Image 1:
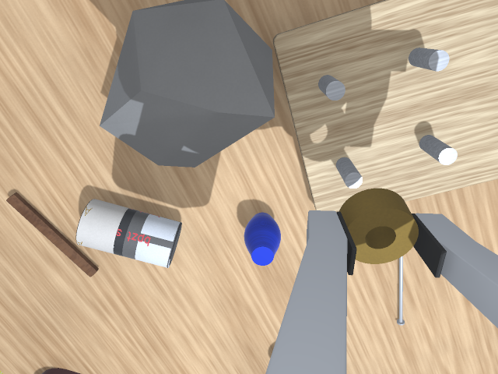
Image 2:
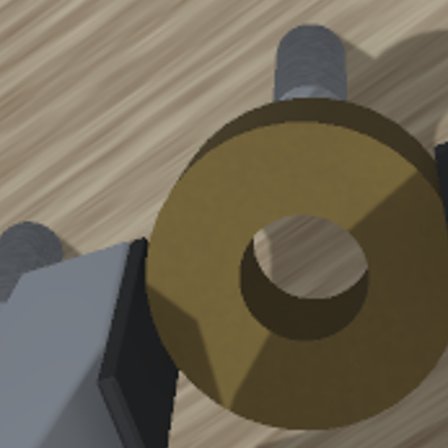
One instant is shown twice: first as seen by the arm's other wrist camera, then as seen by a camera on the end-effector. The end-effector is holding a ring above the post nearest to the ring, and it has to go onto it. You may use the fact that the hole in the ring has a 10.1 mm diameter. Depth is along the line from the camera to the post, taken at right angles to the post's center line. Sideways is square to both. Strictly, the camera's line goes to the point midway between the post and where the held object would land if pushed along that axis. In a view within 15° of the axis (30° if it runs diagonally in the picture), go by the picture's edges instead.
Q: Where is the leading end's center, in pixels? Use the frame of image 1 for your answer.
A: [371, 215]

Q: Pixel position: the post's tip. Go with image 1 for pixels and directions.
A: [353, 180]

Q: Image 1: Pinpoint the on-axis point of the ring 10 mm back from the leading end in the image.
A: [379, 234]

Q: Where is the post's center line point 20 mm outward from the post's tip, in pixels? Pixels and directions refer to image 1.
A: [365, 199]

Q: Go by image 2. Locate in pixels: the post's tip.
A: [310, 122]

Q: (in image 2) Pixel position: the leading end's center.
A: [313, 240]

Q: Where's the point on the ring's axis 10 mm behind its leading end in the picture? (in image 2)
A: [305, 271]

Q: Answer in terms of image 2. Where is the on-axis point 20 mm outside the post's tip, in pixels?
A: [309, 199]

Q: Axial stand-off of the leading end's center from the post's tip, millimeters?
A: 31.7 mm

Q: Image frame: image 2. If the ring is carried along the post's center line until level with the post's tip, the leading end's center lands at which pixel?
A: [314, 111]

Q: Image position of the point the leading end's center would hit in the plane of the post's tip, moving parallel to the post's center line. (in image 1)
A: [351, 182]

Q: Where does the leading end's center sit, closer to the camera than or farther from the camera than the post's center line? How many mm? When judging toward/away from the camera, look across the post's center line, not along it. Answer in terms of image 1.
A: Farther, 0.3 mm

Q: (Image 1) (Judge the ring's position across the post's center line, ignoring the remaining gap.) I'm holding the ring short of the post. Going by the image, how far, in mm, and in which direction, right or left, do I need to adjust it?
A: 1.1 mm, right

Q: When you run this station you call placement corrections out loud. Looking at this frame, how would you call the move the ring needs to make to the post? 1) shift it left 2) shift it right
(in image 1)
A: 2

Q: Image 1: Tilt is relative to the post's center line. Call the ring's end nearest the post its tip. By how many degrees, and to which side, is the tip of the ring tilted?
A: 6° to the right

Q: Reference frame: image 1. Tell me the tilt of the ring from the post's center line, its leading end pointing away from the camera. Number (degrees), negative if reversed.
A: -9

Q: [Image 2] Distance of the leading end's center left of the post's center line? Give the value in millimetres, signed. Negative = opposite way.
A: -0.4

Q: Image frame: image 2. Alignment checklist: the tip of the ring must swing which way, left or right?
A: left

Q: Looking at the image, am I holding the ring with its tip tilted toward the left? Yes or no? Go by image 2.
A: No
